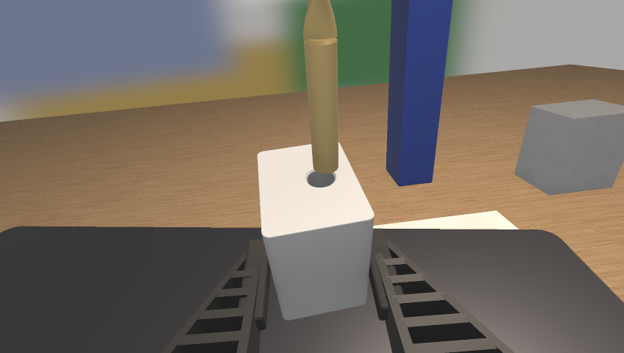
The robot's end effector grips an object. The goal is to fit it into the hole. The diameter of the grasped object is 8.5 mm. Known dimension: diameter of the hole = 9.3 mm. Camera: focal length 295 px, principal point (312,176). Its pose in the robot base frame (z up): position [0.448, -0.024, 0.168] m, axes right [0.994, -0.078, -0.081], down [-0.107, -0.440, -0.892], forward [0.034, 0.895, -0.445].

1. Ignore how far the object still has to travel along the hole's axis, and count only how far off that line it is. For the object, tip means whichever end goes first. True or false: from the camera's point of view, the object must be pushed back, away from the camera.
False

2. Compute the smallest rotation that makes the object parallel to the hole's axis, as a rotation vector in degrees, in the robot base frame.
[-1, 0, 0]

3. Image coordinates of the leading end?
(325,168)

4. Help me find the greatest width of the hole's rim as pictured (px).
28 px

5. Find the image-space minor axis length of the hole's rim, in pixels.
17 px

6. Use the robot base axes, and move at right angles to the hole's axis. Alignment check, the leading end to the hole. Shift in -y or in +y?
-y

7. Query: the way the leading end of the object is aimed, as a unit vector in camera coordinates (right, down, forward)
[0.06, 0.78, 0.62]

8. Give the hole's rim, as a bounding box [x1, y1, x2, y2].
[306, 169, 334, 186]

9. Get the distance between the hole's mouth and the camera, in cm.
9.8 cm

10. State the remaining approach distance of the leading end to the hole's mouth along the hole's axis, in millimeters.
1 mm

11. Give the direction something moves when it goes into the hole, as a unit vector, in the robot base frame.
[0.00, 0.20, -0.98]

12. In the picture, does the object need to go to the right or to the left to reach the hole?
It needs to go to the left.

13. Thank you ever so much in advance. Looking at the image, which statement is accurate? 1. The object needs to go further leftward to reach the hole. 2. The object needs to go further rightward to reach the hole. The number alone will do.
1

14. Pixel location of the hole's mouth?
(320,177)

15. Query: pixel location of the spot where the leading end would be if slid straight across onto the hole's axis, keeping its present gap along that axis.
(320,175)

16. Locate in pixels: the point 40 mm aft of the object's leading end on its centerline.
(320,42)

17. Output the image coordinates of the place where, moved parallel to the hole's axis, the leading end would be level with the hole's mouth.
(325,170)
